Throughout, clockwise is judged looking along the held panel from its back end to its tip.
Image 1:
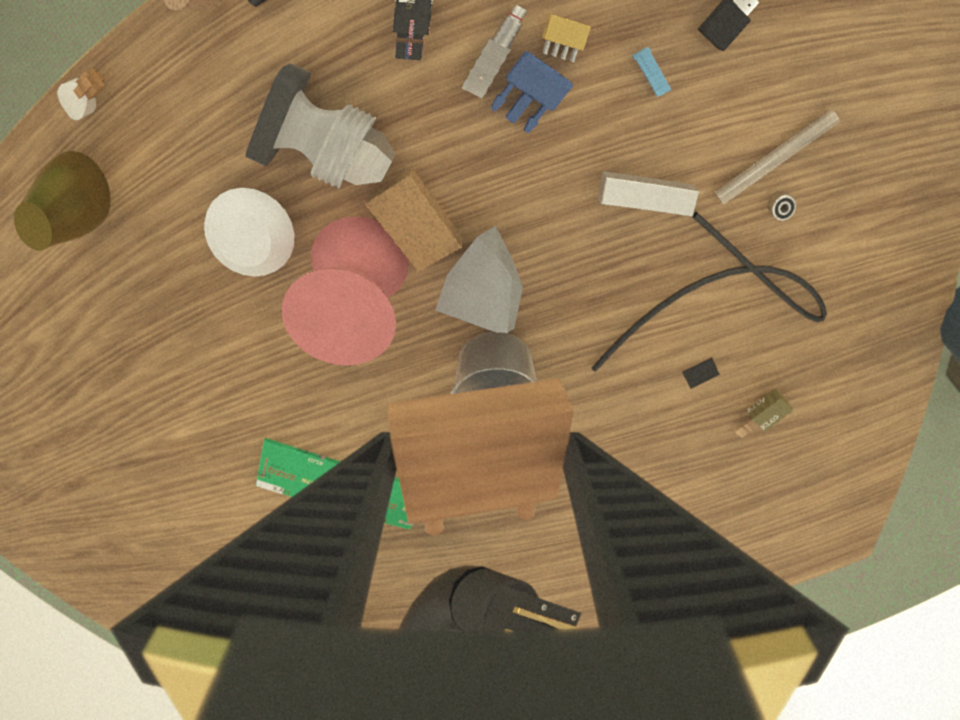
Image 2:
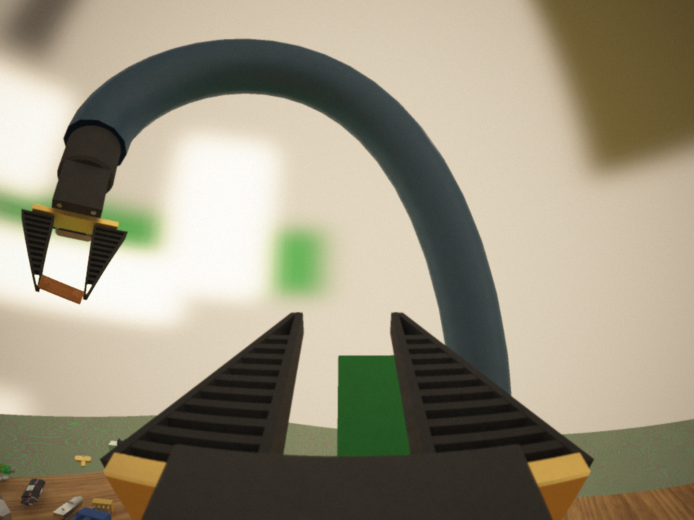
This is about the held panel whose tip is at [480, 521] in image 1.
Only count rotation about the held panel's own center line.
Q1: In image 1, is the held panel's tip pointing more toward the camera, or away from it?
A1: away

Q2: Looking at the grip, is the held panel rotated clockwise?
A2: no

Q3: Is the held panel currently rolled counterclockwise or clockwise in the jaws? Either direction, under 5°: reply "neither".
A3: counterclockwise
